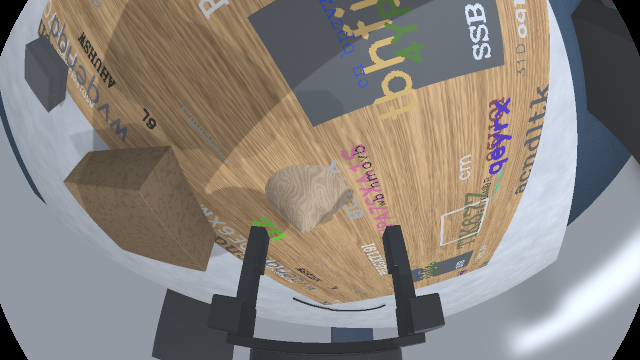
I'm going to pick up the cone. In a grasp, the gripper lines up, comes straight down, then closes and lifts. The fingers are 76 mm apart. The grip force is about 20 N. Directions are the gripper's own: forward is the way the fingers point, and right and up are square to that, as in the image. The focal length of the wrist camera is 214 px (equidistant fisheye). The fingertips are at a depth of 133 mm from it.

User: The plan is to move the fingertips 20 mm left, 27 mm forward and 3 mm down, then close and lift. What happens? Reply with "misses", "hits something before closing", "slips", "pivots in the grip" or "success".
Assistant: slips

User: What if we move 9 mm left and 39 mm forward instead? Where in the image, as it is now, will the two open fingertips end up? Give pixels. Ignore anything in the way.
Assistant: [265, 190] and [364, 189]

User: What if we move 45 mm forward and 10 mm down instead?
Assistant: [279, 192] and [371, 192]

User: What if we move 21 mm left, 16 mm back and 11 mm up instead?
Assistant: [227, 243] and [356, 246]

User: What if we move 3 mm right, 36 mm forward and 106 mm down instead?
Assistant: [295, 255] and [361, 254]
